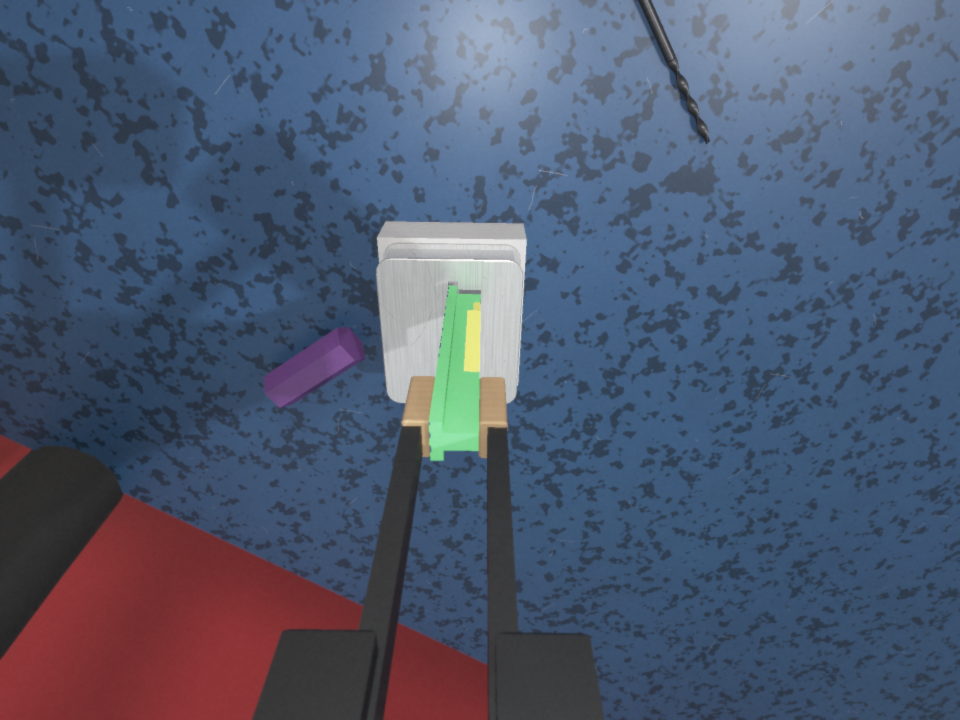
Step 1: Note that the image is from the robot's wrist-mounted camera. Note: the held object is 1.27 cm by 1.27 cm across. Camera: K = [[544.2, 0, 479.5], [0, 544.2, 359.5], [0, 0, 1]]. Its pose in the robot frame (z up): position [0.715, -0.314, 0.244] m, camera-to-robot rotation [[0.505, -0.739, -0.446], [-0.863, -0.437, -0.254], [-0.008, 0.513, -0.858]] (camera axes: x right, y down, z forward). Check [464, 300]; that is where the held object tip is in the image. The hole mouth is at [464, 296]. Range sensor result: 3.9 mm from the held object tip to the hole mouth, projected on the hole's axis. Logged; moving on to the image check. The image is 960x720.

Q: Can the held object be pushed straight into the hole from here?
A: Yes. It's lined up and straight, so slide it straight in.

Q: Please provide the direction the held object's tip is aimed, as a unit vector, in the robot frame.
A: [0.00, 0.00, -1.00]

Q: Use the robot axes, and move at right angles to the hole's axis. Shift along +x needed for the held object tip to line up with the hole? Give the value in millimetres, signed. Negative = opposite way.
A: -0.1

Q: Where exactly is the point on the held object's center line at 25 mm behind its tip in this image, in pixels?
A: [462, 330]

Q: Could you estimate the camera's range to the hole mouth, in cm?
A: 22.1 cm

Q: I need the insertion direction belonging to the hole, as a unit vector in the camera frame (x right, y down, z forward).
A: [0.01, -0.51, 0.86]

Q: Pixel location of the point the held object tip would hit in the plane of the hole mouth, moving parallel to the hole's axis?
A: [465, 296]
